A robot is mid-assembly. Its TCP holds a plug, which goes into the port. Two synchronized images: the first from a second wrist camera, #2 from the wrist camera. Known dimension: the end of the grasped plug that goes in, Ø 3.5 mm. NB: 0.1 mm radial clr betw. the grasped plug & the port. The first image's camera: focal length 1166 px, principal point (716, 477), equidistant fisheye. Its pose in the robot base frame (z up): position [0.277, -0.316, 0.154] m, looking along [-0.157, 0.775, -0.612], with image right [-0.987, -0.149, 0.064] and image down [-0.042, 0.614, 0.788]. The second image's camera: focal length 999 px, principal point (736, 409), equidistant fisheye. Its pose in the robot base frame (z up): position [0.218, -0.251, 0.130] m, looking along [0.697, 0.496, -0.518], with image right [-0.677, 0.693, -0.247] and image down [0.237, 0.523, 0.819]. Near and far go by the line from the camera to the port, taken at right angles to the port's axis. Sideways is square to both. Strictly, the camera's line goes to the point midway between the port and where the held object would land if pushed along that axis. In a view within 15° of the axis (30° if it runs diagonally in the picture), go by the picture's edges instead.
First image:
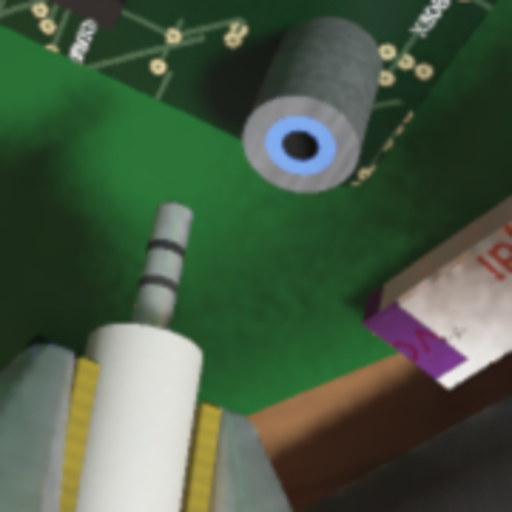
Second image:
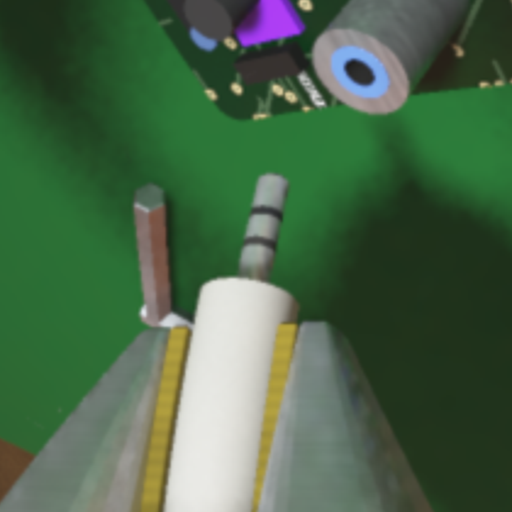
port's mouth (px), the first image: (300, 145)
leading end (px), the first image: (175, 207)
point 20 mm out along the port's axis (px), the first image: (255, 286)
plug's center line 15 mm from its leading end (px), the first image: (143, 360)
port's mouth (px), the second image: (359, 72)
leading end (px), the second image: (274, 178)
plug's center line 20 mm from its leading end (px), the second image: (239, 356)
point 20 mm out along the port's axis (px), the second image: (260, 210)
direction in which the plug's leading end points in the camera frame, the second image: [0.00, -0.95, 0.31]
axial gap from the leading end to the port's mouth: 0.0104 m
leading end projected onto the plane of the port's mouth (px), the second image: (321, 113)
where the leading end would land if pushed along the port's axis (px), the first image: (203, 140)
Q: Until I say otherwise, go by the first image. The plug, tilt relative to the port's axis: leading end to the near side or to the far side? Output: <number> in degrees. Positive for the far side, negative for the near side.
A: -19
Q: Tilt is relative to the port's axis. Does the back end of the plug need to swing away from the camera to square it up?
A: No
